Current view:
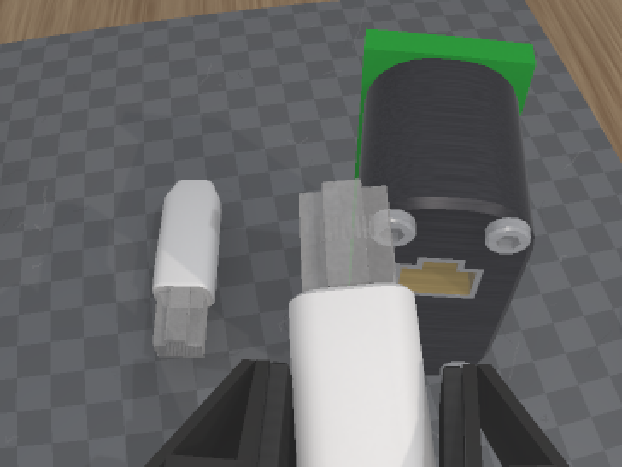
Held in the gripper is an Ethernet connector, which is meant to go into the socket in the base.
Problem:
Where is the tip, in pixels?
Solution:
(344, 201)
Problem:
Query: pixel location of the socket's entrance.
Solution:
(436, 281)
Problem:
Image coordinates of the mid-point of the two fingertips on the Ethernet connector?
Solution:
(367, 387)
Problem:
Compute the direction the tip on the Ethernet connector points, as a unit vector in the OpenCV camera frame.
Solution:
[-0.10, -0.83, 0.55]
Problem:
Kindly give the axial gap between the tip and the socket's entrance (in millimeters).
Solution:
2
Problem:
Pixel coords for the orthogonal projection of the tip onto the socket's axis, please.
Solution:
(436, 294)
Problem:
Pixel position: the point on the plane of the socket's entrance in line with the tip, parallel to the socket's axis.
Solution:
(345, 187)
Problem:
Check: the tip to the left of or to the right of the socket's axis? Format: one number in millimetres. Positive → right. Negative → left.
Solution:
-14
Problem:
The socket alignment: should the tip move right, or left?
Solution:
Right
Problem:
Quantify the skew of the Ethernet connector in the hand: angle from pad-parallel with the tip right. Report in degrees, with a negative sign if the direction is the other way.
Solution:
-7
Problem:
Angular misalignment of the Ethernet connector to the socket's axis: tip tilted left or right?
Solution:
Left
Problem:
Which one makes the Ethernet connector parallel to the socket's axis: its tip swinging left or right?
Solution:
Right
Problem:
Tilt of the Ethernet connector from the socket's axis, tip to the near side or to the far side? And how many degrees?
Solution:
7 deg to the near side
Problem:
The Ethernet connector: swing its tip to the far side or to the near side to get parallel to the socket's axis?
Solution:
Far side
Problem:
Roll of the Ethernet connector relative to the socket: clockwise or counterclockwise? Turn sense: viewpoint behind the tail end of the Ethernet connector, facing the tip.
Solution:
Counterclockwise
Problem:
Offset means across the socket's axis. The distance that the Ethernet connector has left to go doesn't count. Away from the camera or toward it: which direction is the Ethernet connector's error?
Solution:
Toward the camera.
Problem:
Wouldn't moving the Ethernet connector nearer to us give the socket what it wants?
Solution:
No
